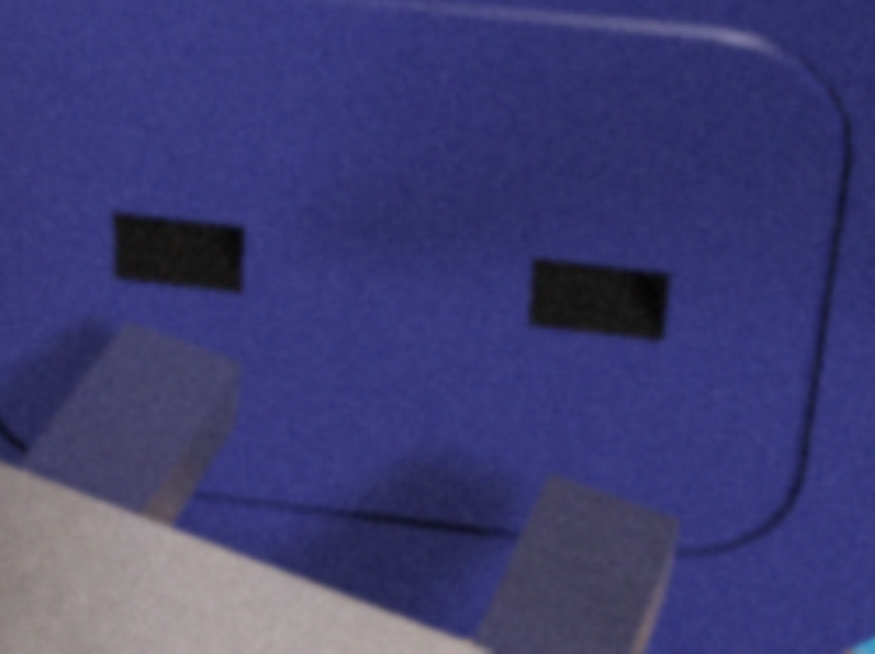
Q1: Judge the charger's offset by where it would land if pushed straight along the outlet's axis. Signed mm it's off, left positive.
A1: -1.3 mm
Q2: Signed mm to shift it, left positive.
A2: 1.3 mm
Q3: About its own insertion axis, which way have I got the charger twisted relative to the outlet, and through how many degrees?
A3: Clockwise, through 3.6 degrees.
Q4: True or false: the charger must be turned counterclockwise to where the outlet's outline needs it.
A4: True
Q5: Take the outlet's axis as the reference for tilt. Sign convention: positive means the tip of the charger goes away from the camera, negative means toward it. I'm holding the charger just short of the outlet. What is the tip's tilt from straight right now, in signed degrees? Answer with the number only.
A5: 6.4
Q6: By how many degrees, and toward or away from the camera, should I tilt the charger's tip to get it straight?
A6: 6.4 degrees, toward the camera.
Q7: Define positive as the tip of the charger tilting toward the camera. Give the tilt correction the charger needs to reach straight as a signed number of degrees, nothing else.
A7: 6.4
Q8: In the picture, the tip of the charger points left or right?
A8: right
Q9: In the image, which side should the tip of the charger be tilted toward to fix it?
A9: Left
